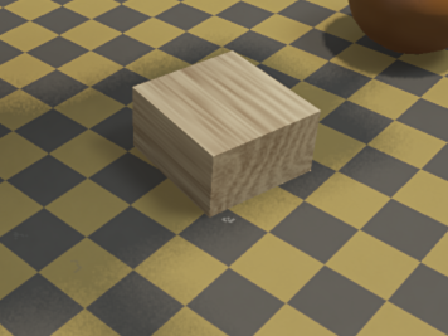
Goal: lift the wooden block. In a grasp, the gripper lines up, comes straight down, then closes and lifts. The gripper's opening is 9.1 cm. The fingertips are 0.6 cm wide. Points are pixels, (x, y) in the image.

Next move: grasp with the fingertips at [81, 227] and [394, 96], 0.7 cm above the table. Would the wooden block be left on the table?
No
